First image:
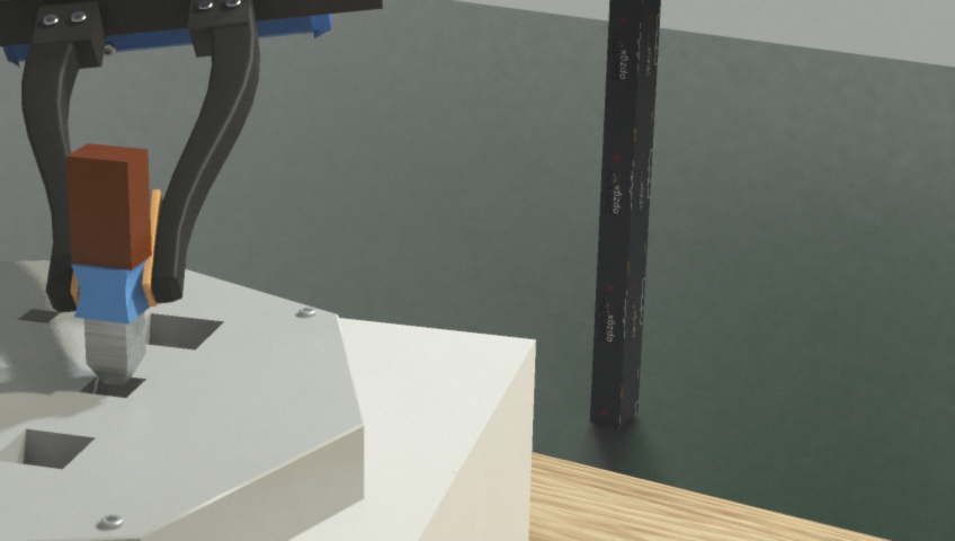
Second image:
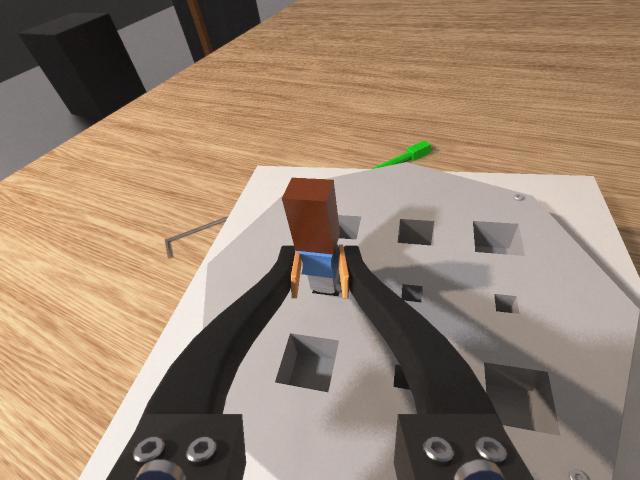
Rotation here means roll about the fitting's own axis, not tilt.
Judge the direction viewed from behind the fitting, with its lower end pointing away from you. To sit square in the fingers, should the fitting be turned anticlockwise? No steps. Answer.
Yes
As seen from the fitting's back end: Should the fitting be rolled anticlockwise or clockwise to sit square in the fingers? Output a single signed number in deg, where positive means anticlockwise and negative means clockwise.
14
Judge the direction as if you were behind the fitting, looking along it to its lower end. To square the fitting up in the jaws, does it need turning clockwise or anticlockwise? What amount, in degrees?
Anticlockwise, 14°
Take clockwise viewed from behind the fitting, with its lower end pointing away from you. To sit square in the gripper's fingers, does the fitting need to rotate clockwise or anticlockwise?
Anticlockwise
